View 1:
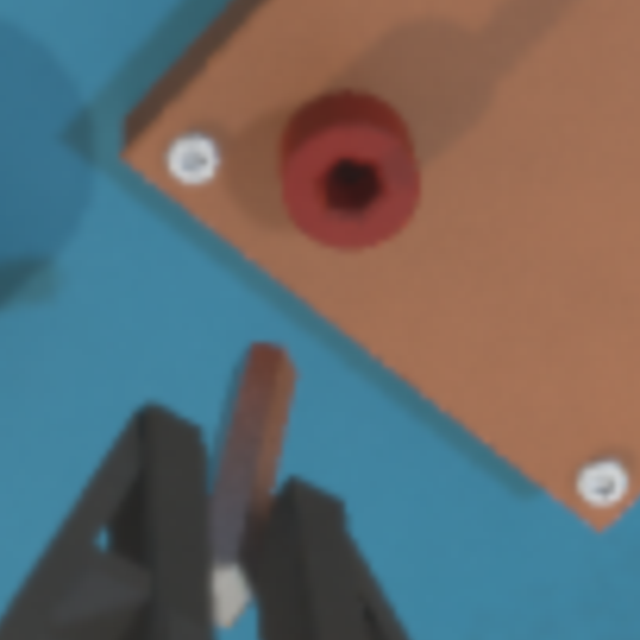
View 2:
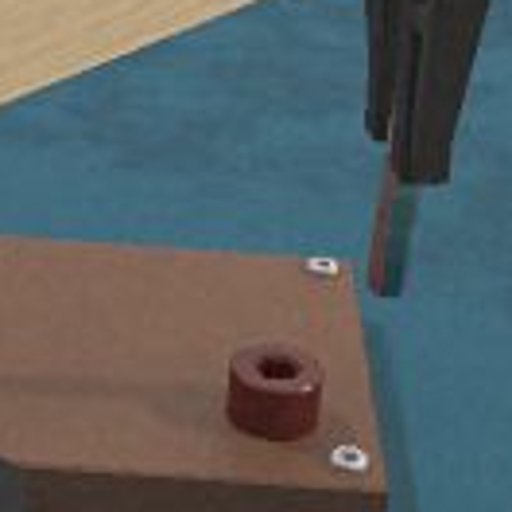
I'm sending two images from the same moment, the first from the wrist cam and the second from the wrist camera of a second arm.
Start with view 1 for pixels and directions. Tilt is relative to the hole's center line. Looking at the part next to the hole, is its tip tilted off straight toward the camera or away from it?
Its tip is tilted off away from the camera.

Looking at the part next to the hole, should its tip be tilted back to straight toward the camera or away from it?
Its tip should be tilted back toward the camera.

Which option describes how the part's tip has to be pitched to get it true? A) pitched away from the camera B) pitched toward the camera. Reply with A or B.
B

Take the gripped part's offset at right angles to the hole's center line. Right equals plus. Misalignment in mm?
-10 mm

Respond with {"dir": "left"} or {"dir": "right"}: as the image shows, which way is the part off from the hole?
{"dir": "left"}

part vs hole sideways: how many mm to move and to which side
10 mm, right

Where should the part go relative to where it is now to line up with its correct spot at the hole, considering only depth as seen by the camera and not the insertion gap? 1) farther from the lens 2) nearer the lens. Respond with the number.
2

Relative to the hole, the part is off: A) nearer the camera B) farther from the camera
B

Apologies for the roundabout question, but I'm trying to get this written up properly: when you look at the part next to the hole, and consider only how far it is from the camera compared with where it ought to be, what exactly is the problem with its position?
It's too far from the camera

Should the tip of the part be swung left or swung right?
It should be swung left.

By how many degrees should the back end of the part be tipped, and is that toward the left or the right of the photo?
7°, toward the right.

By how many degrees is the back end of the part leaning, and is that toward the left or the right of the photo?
7°, toward the left.
